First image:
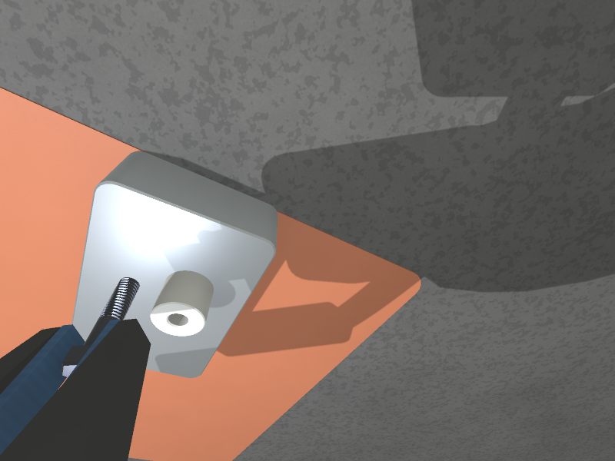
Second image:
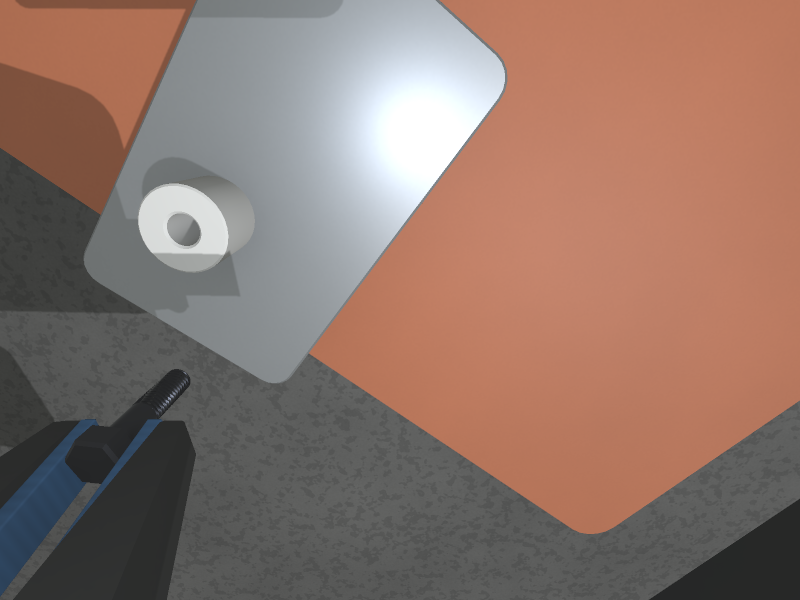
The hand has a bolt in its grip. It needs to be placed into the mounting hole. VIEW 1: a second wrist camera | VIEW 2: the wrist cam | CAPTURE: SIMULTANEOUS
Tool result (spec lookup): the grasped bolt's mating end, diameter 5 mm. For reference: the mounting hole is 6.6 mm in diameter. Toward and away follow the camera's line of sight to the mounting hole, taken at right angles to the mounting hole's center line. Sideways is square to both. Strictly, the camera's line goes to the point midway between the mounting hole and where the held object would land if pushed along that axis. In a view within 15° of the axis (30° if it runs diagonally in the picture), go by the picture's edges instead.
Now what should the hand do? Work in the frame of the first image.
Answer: Move the bolt 16.3 mm to the right and 23.0 mm away from the viewer. Then slide it straight in.
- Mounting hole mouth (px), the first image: [178, 320]
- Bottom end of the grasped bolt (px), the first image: [129, 283]
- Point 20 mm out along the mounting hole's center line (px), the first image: [158, 378]
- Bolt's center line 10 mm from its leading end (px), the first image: [113, 315]
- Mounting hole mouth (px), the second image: [182, 230]
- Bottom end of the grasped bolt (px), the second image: [179, 379]
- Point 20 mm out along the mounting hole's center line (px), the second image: [112, 260]
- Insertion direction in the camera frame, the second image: [0.03, -0.38, 0.92]
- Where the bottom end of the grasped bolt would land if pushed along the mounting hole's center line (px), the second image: [202, 354]
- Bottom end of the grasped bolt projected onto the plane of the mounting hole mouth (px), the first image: [144, 258]
